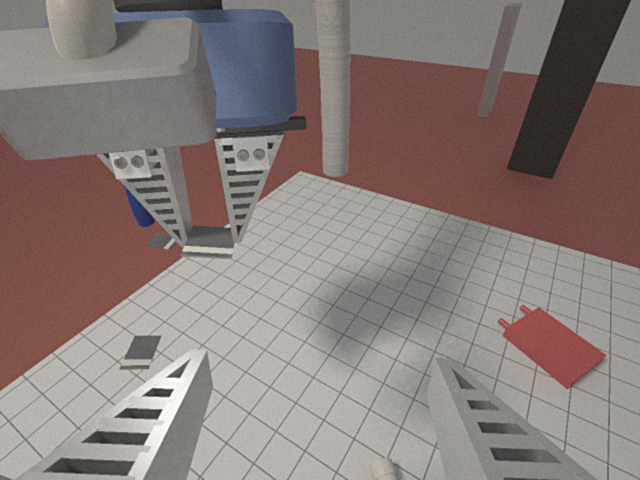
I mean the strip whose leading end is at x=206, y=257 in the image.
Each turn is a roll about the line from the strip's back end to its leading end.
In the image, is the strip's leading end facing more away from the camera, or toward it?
Toward
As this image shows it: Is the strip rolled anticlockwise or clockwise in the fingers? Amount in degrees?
9° clockwise
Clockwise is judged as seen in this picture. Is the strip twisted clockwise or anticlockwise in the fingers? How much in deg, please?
9° clockwise
